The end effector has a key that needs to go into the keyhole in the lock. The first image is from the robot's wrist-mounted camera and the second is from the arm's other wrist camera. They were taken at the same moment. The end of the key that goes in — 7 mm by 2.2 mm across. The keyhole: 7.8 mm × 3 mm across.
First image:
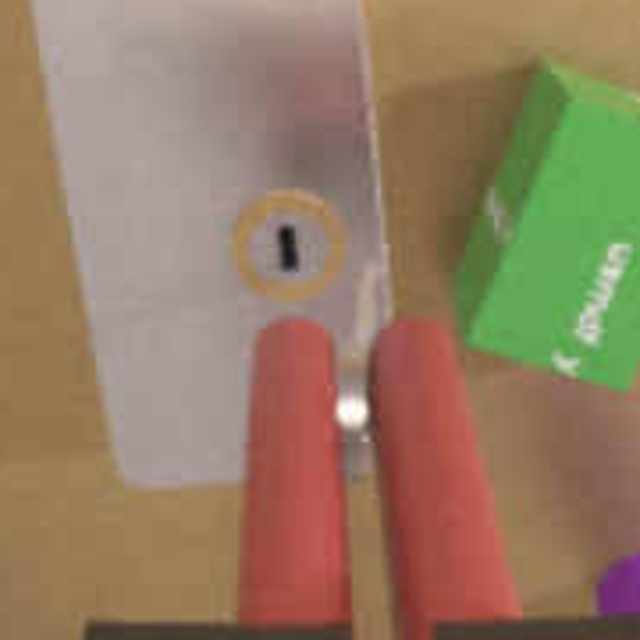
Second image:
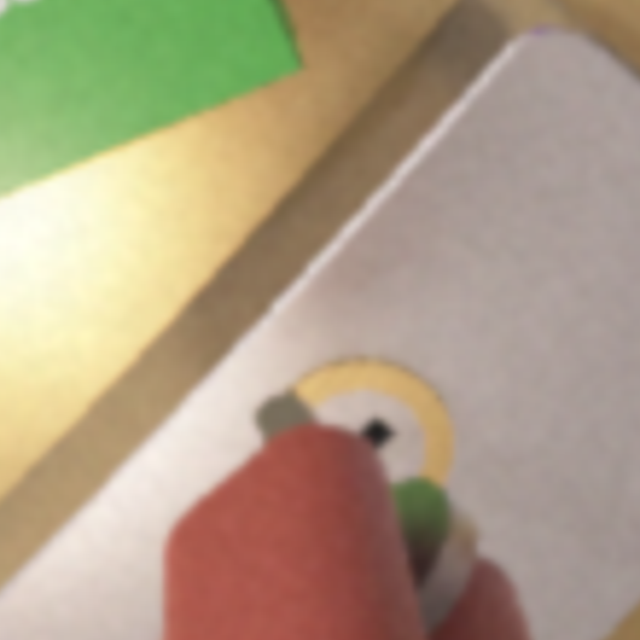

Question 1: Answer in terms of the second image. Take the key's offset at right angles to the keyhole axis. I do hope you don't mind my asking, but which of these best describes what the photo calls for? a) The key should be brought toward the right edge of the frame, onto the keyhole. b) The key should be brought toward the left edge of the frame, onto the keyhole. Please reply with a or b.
a

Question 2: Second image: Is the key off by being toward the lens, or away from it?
Toward the lens, 10.1 mm.

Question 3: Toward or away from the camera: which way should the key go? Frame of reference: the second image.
Away from the camera
